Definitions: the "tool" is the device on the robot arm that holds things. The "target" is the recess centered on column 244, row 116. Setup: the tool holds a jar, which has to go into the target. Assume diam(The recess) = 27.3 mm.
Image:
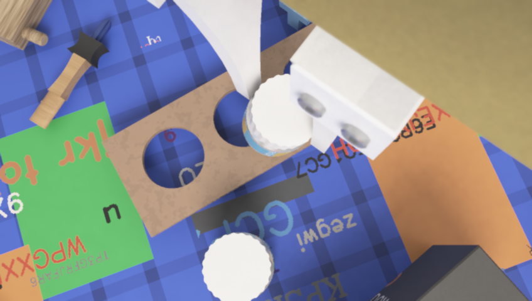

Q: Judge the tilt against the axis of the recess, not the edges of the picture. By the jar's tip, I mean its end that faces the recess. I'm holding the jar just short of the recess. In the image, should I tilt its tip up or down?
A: Down
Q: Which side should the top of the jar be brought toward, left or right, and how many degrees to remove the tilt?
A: Left, 8.7°
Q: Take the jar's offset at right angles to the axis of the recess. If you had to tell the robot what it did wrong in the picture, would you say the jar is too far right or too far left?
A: I'd say it's too far right.
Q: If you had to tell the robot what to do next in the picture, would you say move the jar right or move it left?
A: I'd say move it left.
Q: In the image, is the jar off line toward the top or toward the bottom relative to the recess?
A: Toward the bottom
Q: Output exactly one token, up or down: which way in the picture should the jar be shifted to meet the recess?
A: up
